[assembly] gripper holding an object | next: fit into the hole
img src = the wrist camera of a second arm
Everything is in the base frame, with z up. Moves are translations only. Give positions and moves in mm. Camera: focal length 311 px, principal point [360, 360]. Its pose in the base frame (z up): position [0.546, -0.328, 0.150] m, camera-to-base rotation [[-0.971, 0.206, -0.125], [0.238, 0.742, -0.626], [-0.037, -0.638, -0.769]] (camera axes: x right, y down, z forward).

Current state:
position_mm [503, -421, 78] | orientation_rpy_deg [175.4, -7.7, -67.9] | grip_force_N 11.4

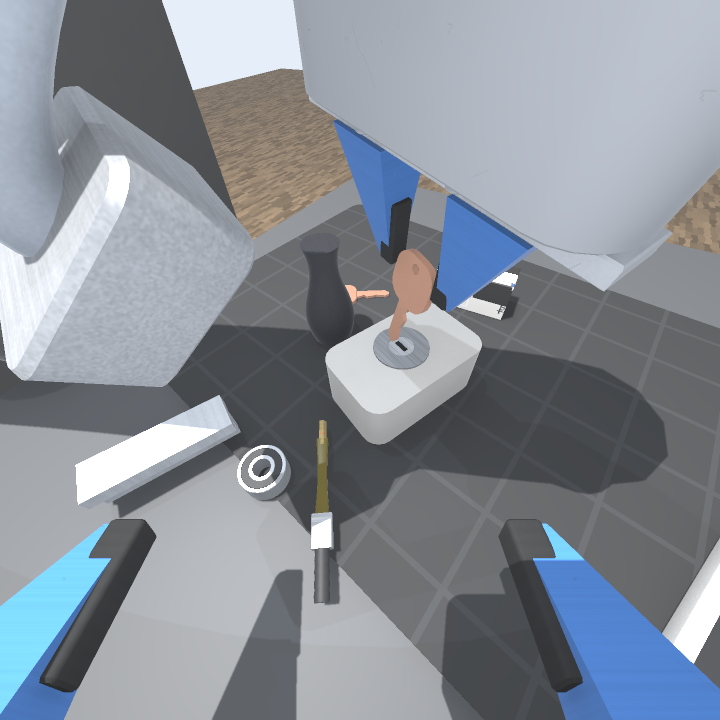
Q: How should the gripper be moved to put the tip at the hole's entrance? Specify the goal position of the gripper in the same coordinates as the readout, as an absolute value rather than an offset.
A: [497, -424, 69]
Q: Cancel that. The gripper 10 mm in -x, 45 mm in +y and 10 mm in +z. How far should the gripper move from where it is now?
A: [-10, 45, 10]
